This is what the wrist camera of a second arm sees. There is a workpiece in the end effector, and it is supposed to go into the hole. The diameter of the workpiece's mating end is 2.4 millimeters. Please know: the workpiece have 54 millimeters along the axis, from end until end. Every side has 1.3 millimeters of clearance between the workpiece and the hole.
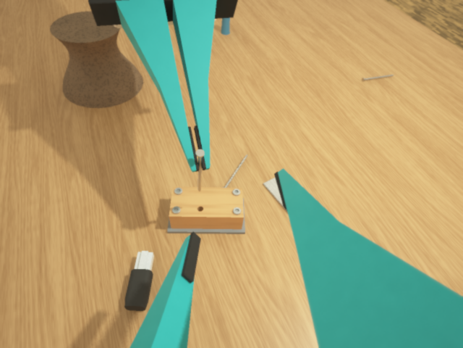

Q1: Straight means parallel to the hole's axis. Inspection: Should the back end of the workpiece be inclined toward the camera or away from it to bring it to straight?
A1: The back end should be inclined 10° away from the camera.
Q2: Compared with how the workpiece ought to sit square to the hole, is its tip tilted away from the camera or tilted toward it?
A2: Away from the camera
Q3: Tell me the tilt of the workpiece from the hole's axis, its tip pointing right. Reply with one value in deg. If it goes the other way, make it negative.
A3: -1
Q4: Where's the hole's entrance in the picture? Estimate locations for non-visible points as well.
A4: [200, 208]
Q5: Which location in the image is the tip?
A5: [199, 191]
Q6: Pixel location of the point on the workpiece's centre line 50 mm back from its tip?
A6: [200, 156]
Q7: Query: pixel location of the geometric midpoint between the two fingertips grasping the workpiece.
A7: [201, 170]
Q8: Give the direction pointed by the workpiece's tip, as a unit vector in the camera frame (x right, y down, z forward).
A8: [-0.11, 0.49, 0.87]
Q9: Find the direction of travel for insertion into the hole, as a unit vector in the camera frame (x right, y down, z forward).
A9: [-0.07, 0.63, 0.77]
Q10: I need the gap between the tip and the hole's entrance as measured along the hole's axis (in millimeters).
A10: 25.4 mm
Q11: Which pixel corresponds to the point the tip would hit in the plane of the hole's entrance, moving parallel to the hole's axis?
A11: [200, 209]
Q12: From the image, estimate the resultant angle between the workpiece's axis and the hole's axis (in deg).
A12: 10°
